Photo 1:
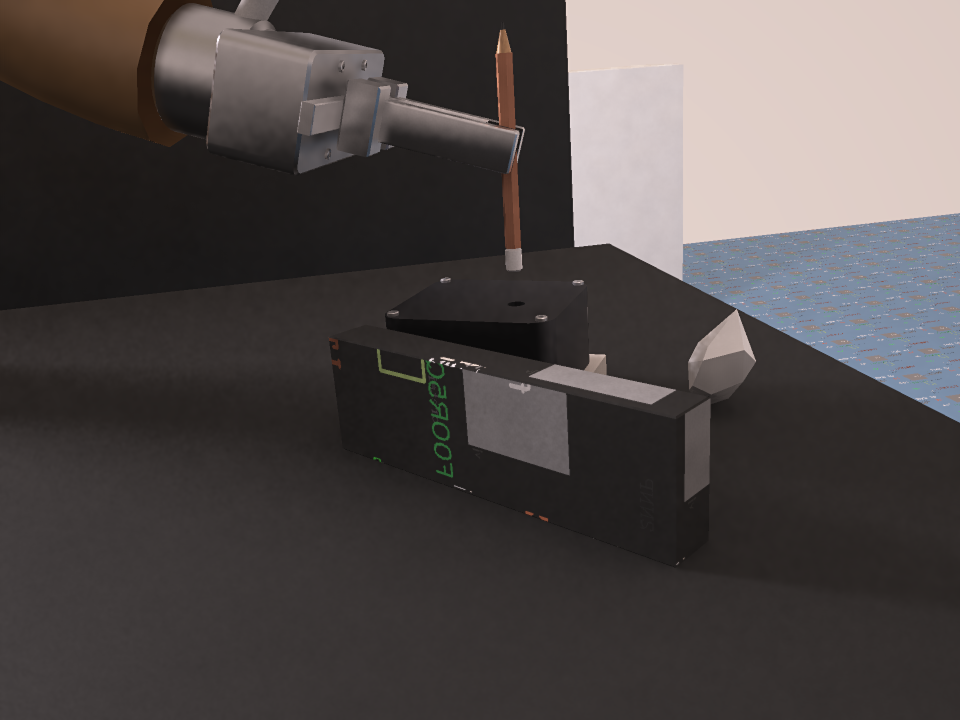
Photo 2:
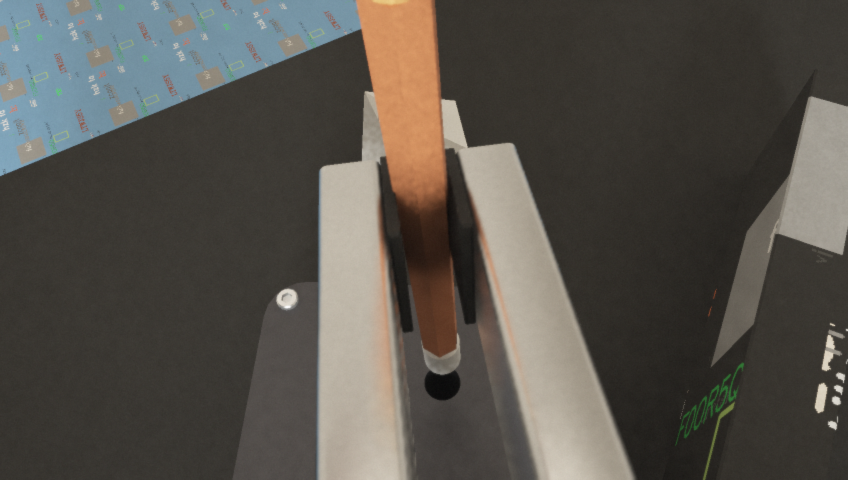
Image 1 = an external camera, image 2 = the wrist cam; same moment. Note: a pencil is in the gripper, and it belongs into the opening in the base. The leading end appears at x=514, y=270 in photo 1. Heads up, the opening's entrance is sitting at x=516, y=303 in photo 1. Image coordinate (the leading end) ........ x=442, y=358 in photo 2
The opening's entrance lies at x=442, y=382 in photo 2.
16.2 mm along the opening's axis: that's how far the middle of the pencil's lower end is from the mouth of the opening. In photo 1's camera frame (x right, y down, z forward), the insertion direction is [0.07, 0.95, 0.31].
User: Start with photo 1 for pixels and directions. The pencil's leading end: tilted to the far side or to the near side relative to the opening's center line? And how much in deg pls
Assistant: near side, 2°
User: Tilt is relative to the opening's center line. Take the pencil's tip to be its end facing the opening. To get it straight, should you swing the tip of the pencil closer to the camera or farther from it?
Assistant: farther
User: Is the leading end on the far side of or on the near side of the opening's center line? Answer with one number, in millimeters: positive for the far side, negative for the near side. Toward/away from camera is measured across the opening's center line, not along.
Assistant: -0.3
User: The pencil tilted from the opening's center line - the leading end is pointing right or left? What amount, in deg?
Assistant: left, 1°
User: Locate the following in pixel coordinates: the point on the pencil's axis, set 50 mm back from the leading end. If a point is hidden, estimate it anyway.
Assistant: x=509, y=162
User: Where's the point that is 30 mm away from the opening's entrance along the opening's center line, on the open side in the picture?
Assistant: x=512, y=241
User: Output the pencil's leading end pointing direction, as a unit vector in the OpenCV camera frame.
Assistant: [0.06, 0.96, 0.29]
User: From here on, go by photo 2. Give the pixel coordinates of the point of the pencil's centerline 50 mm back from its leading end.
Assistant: x=427, y=242
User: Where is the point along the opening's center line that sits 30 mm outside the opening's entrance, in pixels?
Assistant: x=439, y=334
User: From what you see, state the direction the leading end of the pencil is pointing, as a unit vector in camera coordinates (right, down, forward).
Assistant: [0.07, 0.50, 0.86]
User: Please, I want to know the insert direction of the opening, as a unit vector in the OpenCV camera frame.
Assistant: [0.04, 0.50, 0.86]
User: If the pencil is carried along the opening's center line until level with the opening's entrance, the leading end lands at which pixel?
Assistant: x=443, y=382
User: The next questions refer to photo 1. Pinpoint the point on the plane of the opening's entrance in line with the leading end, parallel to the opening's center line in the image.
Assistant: x=516, y=304
